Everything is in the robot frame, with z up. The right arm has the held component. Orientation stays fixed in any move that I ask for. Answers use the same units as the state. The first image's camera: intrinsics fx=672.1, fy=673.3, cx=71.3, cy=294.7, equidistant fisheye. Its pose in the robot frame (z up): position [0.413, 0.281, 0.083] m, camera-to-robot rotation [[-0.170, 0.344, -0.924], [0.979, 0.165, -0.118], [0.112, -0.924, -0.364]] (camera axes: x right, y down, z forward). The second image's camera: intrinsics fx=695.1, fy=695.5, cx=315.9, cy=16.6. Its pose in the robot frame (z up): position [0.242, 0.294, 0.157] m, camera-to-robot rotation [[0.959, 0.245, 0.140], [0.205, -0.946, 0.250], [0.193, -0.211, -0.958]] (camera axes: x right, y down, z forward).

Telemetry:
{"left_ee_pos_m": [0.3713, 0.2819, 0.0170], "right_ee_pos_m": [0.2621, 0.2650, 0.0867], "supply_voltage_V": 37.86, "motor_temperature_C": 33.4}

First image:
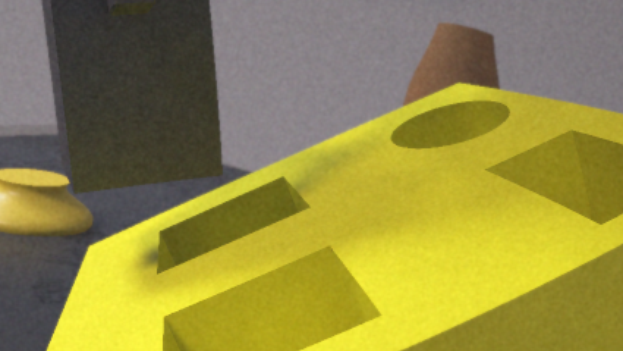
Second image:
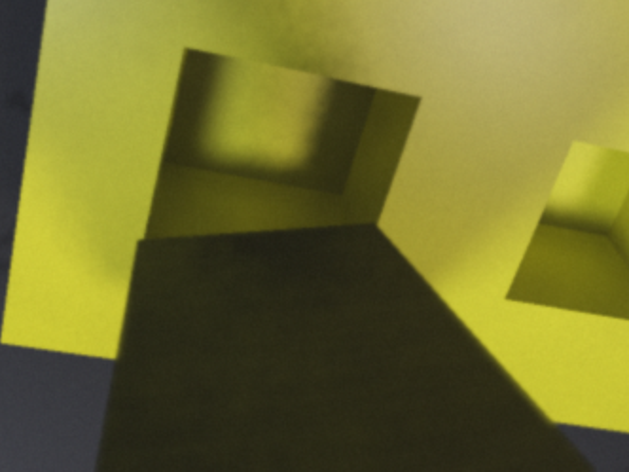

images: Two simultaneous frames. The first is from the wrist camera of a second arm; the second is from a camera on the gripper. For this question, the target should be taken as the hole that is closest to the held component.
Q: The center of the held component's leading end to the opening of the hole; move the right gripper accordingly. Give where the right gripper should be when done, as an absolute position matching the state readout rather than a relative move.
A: [0.2604, 0.2880, 0.0778]
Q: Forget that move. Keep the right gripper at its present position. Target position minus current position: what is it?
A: [0.0000, 0.0000, 0.0000]
